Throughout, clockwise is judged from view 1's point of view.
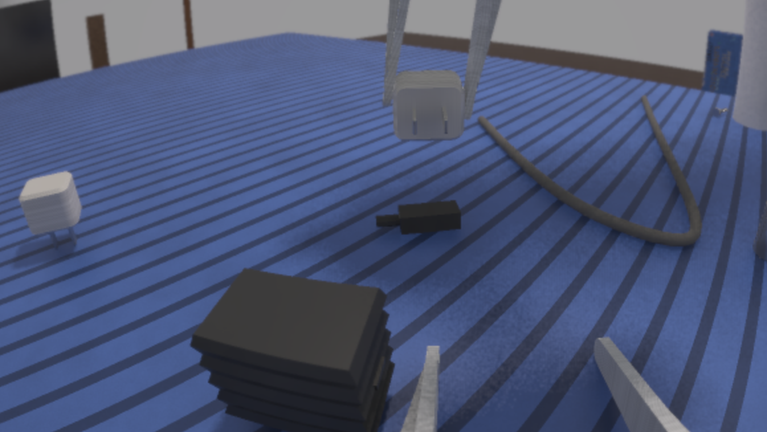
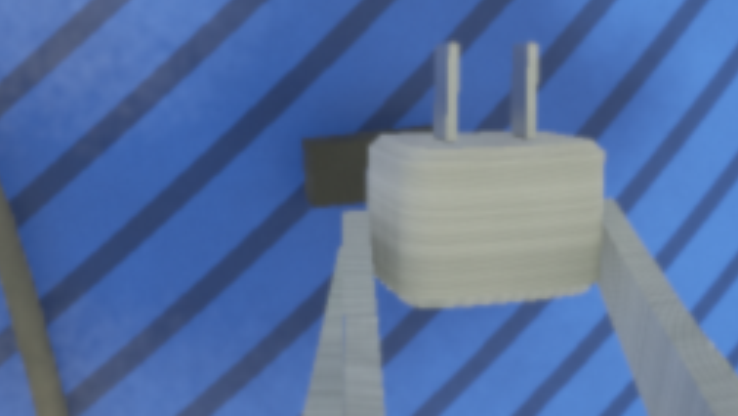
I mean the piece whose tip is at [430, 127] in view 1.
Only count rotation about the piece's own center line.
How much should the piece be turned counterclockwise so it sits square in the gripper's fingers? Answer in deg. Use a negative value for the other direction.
-12
